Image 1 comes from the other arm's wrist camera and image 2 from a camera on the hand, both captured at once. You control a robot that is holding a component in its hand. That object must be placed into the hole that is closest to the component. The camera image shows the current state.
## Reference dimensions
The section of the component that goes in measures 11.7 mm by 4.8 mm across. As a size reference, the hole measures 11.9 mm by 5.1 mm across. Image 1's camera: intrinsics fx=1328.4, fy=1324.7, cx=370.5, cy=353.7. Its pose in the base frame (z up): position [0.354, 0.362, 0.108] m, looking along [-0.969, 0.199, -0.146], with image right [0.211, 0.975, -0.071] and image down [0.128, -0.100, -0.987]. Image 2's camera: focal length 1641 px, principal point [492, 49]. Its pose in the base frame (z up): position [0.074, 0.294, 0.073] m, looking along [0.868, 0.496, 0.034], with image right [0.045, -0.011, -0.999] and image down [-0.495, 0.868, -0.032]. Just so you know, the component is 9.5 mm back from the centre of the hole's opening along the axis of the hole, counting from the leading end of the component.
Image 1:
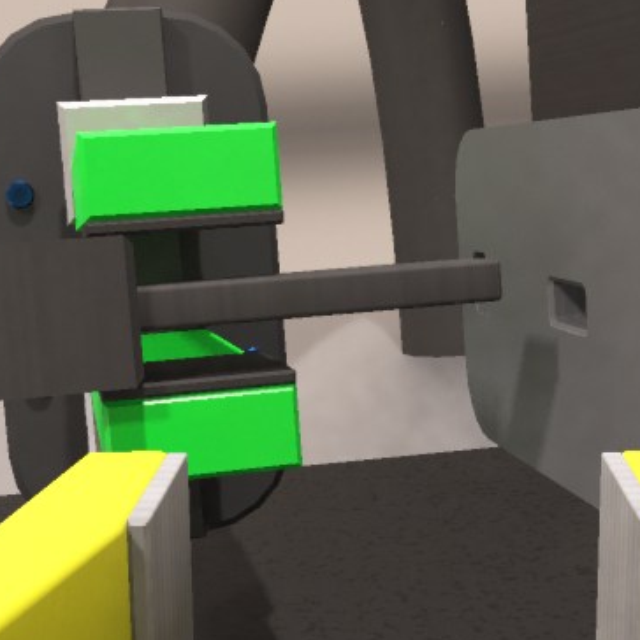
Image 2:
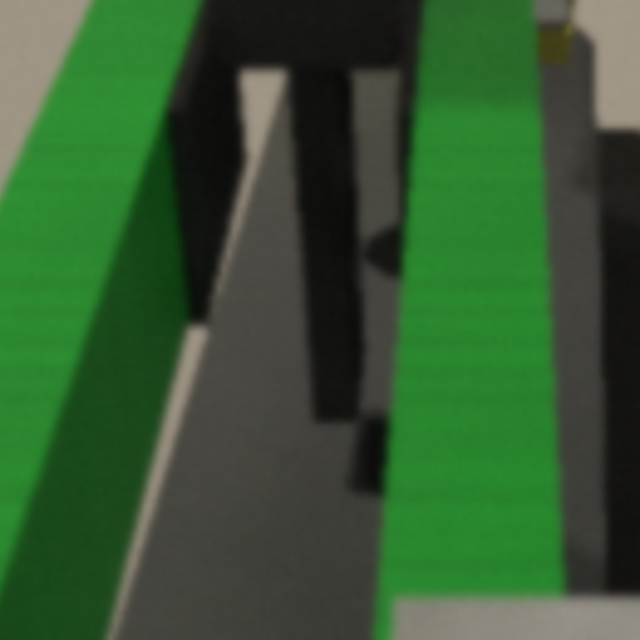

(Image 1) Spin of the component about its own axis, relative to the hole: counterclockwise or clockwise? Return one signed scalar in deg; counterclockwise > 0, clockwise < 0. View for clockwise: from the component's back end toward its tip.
3

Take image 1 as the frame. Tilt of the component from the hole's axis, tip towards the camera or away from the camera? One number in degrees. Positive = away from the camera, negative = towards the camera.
1

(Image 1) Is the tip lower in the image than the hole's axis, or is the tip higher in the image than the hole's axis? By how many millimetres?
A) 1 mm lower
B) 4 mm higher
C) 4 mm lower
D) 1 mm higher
B

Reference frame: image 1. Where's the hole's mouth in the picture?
[566, 305]

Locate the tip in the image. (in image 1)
[486, 278]

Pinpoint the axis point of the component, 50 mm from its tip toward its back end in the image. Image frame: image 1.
[57, 313]

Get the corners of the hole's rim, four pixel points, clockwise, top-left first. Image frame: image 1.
[548, 281], [583, 288], [585, 331], [550, 321]

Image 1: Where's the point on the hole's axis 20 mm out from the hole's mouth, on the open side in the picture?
[405, 321]

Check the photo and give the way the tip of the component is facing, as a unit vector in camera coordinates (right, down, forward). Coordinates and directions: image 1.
[0.97, -0.09, 0.22]

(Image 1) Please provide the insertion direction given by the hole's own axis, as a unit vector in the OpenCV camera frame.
[0.97, -0.10, 0.20]

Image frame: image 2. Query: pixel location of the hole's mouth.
[381, 450]

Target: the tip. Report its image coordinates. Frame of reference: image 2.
[339, 386]

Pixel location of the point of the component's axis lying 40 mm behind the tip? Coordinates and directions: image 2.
[319, 45]

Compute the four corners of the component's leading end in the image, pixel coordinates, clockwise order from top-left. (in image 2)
[321, 349], [366, 349], [358, 424], [310, 424]

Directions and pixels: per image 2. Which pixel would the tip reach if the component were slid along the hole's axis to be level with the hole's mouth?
[342, 455]

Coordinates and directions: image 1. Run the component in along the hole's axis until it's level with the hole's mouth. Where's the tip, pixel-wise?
[561, 271]

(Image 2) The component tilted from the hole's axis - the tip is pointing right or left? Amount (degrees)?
Right, 1°
